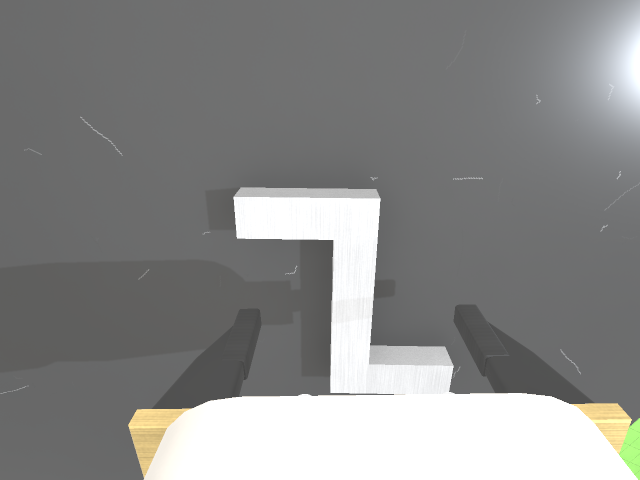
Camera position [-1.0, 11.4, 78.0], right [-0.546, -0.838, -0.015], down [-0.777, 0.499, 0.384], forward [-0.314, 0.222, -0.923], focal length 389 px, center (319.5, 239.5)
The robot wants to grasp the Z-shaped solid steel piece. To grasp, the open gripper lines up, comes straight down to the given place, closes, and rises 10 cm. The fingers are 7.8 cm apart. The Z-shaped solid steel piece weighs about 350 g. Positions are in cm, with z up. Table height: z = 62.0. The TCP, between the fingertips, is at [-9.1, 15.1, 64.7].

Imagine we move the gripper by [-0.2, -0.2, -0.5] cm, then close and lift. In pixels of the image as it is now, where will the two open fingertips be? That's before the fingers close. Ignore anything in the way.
[268, 311] and [455, 307]

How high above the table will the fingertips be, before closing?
2.1 cm

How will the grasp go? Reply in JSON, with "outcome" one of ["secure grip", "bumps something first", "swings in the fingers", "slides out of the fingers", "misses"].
{"outcome": "misses"}
